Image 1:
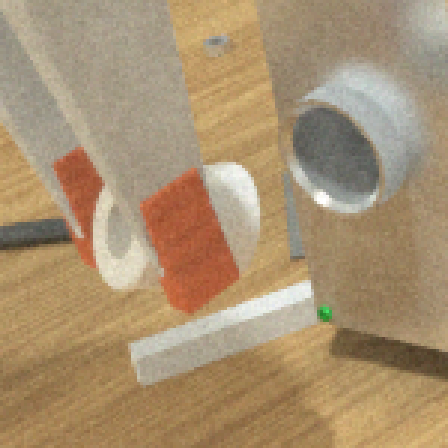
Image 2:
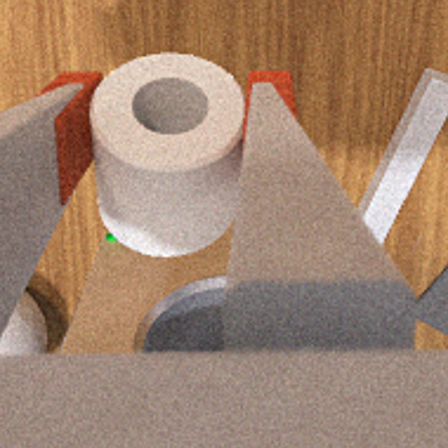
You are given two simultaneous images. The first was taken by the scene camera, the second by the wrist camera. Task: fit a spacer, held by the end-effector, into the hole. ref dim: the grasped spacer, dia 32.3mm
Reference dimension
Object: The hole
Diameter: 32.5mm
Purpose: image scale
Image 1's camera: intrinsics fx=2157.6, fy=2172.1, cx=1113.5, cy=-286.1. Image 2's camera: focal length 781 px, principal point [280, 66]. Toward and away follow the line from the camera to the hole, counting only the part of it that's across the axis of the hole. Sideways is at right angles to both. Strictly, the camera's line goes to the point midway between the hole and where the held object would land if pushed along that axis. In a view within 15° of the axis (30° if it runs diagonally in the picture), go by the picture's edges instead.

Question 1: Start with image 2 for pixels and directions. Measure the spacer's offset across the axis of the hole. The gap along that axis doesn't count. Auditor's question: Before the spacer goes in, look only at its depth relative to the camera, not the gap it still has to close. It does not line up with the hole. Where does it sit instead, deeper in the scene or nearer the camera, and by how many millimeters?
Nearer the camera, 2.3 mm

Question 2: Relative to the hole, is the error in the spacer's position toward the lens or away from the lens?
Toward the lens

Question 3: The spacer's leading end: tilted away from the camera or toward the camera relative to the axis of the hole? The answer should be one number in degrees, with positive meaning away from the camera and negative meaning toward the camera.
28

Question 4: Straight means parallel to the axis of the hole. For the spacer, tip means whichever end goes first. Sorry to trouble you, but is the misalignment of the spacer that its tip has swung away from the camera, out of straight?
Yes

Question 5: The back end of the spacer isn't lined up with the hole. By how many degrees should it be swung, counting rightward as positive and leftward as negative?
-11°

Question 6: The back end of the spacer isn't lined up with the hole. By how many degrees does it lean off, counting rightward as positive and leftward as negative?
+11°
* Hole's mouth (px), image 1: [330, 159]
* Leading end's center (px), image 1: [229, 222]
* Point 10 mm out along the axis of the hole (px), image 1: [307, 176]
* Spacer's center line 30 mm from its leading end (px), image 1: [125, 229]
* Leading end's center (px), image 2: [169, 195]
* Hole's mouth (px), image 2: [203, 323]
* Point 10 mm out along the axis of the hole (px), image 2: [193, 291]
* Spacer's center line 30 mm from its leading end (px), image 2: [170, 110]
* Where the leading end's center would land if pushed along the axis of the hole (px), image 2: [211, 326]
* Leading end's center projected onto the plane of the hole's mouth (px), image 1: [324, 153]

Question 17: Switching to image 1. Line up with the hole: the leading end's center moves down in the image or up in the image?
Down

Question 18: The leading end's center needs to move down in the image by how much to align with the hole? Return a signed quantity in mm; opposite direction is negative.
2.7
